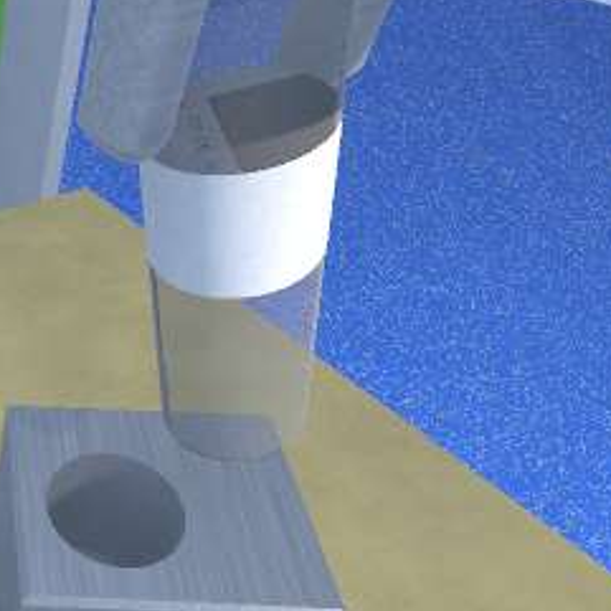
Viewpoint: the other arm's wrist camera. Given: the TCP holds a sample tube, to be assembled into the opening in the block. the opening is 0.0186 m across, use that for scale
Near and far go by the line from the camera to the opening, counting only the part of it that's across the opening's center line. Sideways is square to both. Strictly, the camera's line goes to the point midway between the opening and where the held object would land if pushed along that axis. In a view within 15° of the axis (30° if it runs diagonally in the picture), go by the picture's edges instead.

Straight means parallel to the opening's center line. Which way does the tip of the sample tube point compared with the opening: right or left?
Right

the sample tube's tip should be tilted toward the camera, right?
yes

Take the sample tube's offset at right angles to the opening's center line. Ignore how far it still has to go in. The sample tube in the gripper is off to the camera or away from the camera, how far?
Away from the camera, 12.6 mm.

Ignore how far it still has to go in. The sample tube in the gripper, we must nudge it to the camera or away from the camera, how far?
To the camera, 12.6 mm.

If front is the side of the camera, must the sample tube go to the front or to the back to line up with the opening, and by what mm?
To the front, 12.6 mm.

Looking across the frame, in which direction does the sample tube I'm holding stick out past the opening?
To the right.

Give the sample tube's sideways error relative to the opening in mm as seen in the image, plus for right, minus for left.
+8.8 mm
